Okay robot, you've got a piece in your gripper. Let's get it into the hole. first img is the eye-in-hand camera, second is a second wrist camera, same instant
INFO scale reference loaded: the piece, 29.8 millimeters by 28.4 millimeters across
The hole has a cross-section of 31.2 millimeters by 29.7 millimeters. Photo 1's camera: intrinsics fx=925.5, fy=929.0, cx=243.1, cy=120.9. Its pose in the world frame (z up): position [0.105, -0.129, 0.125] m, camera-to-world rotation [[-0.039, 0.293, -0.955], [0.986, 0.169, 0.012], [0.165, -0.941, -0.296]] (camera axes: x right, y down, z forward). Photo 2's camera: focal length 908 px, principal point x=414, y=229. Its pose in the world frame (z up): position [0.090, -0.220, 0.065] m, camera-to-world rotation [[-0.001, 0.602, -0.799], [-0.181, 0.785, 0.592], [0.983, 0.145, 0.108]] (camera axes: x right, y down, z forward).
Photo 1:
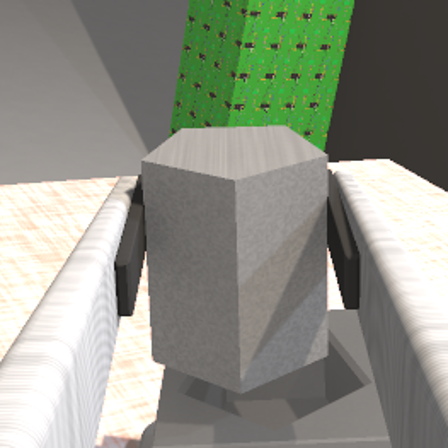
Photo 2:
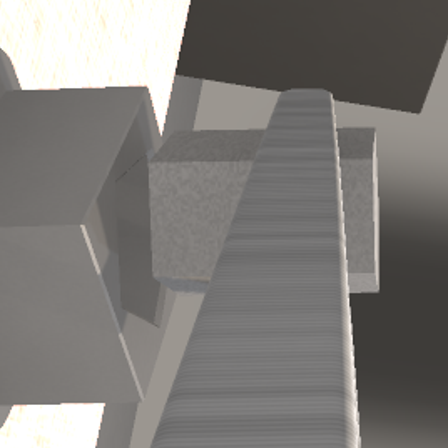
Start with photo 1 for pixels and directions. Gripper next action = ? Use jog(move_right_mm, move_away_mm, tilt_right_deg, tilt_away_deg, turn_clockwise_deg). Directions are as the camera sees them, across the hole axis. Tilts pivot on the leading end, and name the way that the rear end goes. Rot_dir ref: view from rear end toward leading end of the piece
jog(5.7, 0.3, -2, -1, 2)
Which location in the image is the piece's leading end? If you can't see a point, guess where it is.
x=239, y=344
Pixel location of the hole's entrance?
x=273, y=369
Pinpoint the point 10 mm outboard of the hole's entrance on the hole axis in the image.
x=270, y=319
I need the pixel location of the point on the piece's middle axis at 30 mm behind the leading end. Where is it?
x=235, y=181
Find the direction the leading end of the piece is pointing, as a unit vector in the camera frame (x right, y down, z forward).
[0.02, 0.96, 0.27]
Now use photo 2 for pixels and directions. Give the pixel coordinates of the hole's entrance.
x=146, y=240
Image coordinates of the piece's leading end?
x=170, y=215
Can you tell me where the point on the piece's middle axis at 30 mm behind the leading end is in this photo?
x=343, y=212
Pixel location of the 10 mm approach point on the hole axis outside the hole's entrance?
x=202, y=238
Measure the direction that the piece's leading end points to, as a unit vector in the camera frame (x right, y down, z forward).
[-1.00, 0.02, -0.01]
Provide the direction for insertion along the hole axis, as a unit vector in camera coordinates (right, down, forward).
[-1.00, 0.03, 0.03]
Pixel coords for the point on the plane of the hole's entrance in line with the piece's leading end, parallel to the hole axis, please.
x=138, y=216
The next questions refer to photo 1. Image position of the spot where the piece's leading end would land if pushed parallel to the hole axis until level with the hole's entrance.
x=241, y=372
